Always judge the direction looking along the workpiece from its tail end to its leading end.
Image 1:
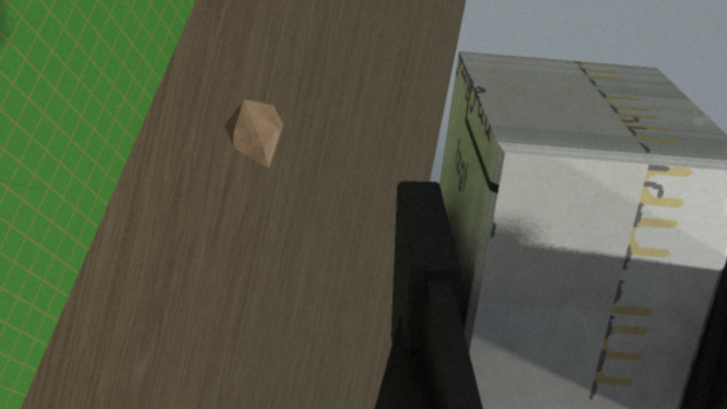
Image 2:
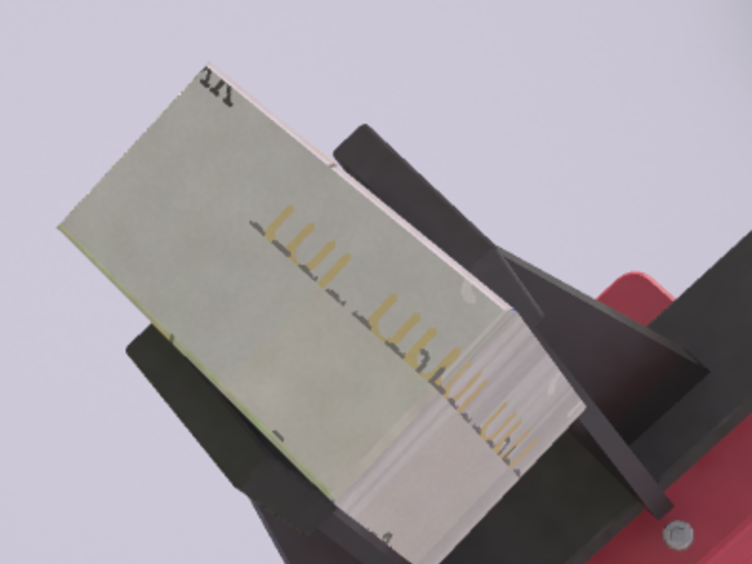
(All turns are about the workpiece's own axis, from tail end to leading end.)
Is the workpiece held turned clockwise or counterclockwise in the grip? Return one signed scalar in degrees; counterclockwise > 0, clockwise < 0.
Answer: -4.4
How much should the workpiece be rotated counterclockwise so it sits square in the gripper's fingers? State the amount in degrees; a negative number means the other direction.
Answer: 4.4
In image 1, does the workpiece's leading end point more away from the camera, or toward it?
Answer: Away
